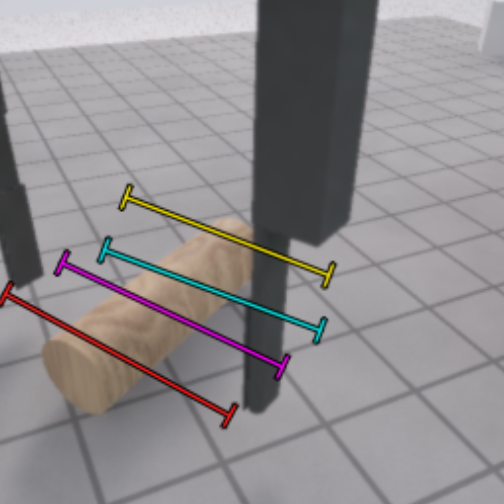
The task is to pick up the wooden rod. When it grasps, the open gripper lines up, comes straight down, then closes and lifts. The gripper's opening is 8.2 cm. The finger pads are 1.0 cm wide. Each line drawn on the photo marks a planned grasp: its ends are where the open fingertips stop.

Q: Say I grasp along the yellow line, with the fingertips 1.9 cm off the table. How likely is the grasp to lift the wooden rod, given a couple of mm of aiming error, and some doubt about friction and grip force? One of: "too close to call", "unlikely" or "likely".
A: unlikely
